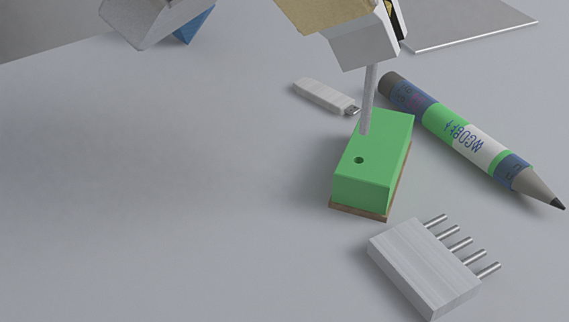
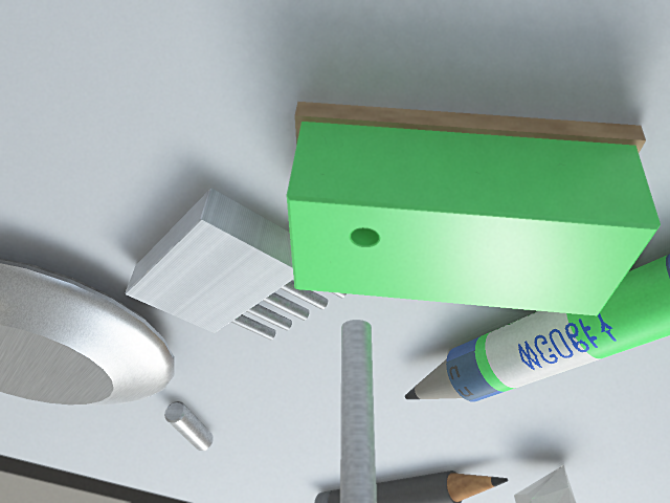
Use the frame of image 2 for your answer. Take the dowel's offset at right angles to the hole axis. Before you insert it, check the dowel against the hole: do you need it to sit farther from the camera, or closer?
Closer
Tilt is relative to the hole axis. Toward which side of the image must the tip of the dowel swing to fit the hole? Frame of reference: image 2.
Right
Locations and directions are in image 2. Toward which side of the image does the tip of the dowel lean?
Left
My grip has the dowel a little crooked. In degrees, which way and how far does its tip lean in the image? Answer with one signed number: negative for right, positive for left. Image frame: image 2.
5°
